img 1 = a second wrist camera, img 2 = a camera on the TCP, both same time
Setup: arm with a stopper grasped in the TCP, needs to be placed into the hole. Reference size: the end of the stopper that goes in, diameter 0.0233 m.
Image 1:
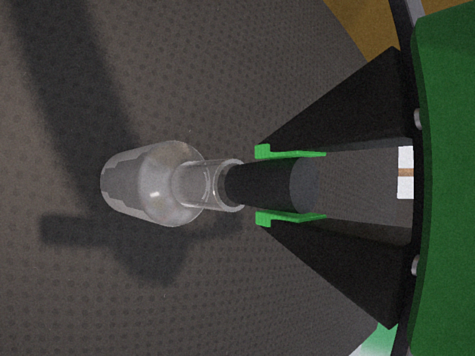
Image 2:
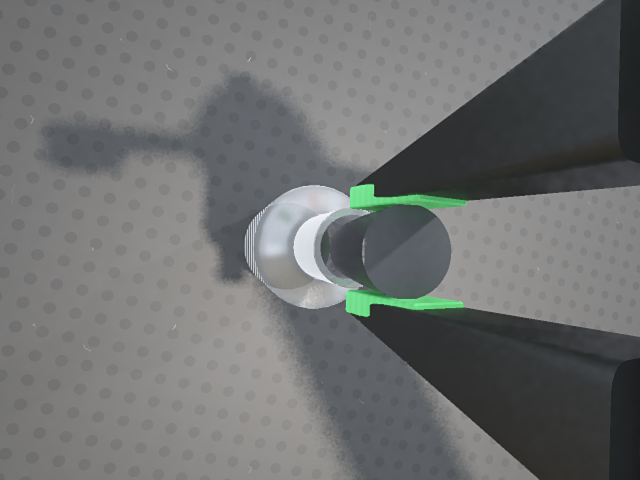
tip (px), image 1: [238, 184]
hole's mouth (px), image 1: [234, 185]
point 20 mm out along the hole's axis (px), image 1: [262, 185]
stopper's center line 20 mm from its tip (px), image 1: [268, 184]
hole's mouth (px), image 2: [352, 247]
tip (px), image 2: [358, 249]
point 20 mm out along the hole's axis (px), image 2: [372, 248]
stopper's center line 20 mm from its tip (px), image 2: [378, 250]
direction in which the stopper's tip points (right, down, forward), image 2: [-0.23, 0.01, 0.97]
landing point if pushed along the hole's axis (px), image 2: [354, 249]
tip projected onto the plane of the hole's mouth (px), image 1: [233, 184]

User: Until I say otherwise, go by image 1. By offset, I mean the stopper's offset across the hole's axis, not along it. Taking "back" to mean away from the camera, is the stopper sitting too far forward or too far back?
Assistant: too far forward

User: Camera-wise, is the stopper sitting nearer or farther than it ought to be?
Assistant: nearer
